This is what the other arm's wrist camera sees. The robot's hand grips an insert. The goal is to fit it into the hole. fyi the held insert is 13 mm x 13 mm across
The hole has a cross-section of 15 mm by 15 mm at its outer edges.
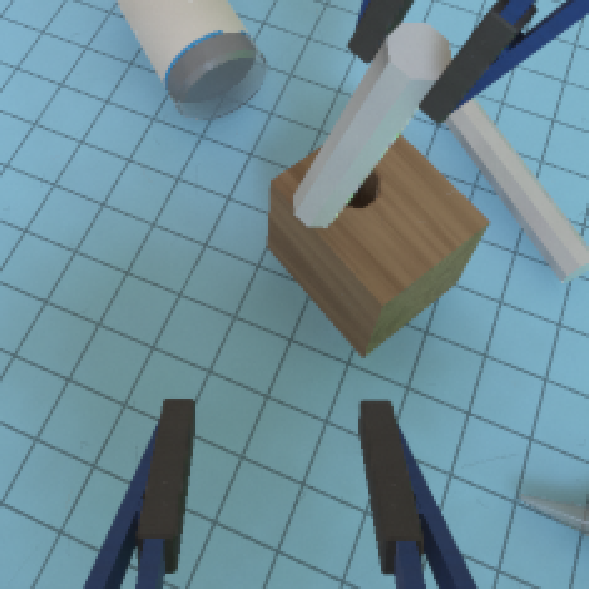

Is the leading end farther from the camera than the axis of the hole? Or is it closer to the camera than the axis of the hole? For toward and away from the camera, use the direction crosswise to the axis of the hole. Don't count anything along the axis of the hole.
Closer
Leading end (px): (315, 205)
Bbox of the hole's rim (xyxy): [328, 160, 380, 206]

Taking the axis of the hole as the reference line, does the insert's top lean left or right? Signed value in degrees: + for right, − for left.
11

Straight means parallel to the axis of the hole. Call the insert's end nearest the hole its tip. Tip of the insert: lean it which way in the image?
Right
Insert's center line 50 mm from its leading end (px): (367, 128)
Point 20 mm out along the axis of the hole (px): (362, 147)
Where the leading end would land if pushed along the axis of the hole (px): (315, 208)
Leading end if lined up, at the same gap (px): (354, 180)
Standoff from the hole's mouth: 0.0015 m
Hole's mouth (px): (354, 183)

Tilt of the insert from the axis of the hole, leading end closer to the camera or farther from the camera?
Farther

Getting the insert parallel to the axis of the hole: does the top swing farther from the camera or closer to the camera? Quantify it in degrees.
Farther, 4 degrees
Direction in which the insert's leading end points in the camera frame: [-0.18, 0.41, 0.89]
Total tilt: 12 degrees
